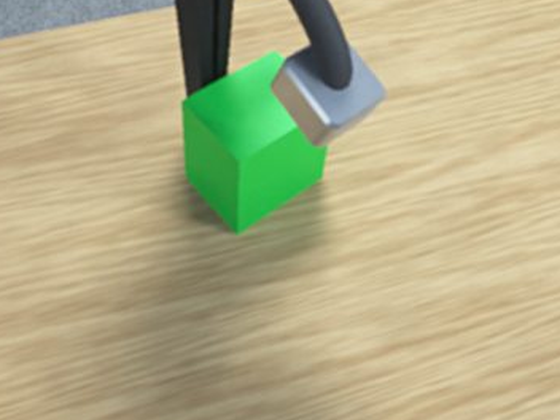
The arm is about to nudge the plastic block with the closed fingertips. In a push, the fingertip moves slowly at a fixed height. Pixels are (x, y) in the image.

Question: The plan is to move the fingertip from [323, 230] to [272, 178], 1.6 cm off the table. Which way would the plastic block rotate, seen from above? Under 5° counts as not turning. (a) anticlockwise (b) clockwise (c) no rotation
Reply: c
